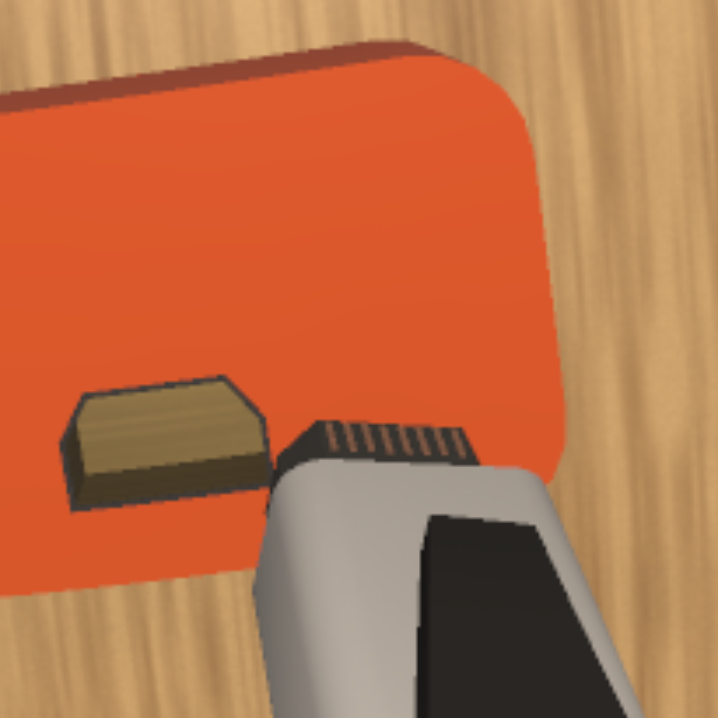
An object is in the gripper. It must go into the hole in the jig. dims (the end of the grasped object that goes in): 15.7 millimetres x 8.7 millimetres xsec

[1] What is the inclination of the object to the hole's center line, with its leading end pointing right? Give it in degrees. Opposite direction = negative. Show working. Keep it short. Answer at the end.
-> Leading end at [378, 469]
10 mm back along its center line: [402, 553]
If it were straight, that would be at [390, 513]
The difference has a component of 11.6 px right
At about 14.57 px/mm, that's 11.6 / 14.57 = 0.8 mm
Its tail end leans asin(0.8 / 10) = 5° that way, so its leading end points left
Answer: -5

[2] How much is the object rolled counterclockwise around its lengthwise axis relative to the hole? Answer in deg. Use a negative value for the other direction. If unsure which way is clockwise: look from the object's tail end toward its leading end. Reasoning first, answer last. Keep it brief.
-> Across its leading end, its midline runs from [274, 463] to [478, 474]
Matched to the hole, that would run from [273, 487] to [481, 450]
So it's rolled about 16° clockwise
Answer: -16

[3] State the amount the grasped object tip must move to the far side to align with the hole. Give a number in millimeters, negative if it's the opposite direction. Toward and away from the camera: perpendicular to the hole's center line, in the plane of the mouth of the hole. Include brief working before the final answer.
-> Leading end at [378, 469], hole at [163, 442]
Gap along the axis ≈ 13.2 mm
Pushed straight in, it lands at [364, 421]
Its miss has a component of 10.8 px to the near side
Scale that way ≈ 11.55 px/mm
Offset = 10.8 / 11.55 = 0.9 mm
Answer: 0.9

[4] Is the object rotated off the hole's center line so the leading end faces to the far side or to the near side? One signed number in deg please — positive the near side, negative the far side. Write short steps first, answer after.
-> Leading end at [378, 469]
10 mm back along its center line: [402, 553]
If it were straight, that would be at [390, 513]
The difference has a component of 44.0 px to the far side
At about 13.39 px/mm, that's 44.0 / 13.39 = 3.3 mm
Its tail end leans asin(3.3 / 10) = 19° that way, so its leading end points to the near side
Answer: 19

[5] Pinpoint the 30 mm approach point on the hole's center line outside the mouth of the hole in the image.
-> [142, 574]

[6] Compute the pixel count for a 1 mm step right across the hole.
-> 12.2

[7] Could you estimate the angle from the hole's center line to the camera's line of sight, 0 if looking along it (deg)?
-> 17°

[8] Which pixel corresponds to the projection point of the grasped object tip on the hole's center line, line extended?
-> [155, 493]
